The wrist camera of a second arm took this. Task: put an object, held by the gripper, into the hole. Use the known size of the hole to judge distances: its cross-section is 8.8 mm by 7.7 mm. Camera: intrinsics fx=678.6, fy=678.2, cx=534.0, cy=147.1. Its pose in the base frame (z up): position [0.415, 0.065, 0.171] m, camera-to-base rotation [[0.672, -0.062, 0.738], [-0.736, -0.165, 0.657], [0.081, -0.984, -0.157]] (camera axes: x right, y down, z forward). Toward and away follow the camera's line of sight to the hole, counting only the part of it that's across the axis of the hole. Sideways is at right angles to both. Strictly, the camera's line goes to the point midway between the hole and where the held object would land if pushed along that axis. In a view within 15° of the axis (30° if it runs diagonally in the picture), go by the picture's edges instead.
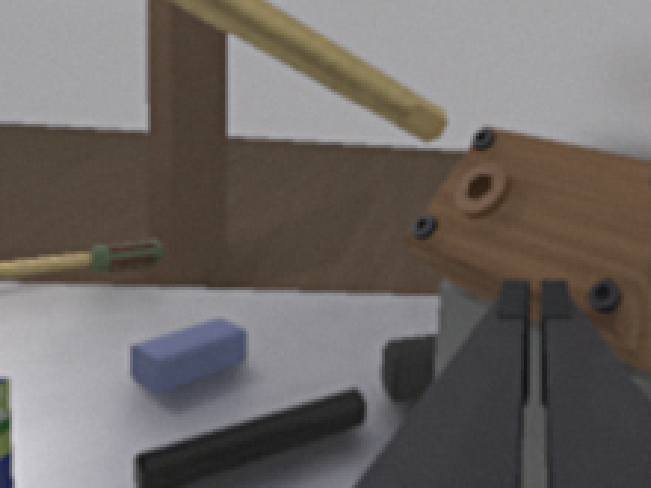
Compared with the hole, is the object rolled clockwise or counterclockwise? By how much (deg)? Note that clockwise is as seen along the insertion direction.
Can't tell exactly from this view: somewhere between 0° and 31° counterclockwise. I'd look again from closer, or from another side.
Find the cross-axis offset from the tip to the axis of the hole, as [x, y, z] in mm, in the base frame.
[-0.4, 3.6, -0.4]
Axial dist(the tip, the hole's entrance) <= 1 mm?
no
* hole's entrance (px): [479, 186]
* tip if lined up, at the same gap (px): [425, 127]
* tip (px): [437, 127]
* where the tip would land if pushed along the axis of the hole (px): [490, 187]
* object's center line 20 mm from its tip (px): [365, 85]
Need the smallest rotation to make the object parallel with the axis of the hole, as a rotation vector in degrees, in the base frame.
[4, 14, 5]
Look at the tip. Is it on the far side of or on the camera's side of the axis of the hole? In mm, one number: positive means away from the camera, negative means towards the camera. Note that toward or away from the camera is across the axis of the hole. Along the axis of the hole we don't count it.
-3.2
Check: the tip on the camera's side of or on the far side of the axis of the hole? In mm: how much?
3.2 mm to the camera's side
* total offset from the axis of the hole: 3.7 mm
